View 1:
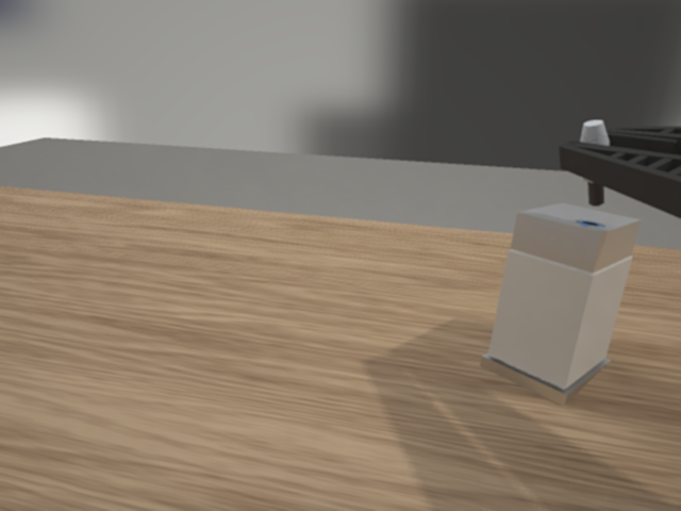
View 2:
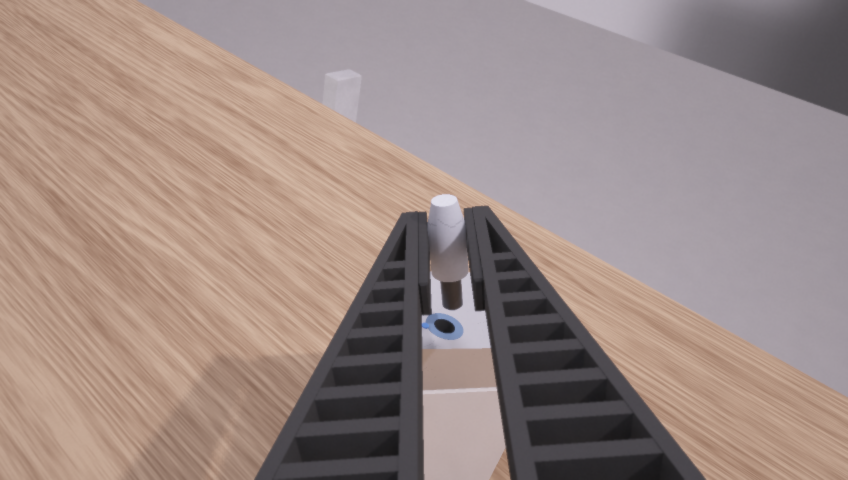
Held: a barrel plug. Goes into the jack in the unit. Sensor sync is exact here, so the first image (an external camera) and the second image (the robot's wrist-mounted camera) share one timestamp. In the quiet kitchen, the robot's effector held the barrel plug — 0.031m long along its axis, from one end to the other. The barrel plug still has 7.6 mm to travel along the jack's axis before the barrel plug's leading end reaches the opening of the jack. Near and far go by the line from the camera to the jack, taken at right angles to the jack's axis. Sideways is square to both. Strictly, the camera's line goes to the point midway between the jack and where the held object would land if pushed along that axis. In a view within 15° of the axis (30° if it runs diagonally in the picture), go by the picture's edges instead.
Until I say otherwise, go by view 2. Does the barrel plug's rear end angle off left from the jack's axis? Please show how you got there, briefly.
Leading end at (452, 306)
30 mm back along its center line: (444, 205)
If it were straight, that would be at (489, 210)
The difference has a component of 43.7 px left
At about 4.19 px/mm, that's 43.7 / 4.19 = 10.4 mm
Its rear end leans asin(10.4 / 30) = 20° that way, so its leading end points right
So: yes
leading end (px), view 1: (596, 204)
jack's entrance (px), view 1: (590, 223)
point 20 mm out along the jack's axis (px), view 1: (602, 171)
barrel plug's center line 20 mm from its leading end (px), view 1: (594, 153)
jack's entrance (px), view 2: (444, 326)
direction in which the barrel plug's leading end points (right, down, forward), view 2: [0.09, 0.85, 0.51]
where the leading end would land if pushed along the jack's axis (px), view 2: (444, 327)
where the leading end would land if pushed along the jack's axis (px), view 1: (591, 224)
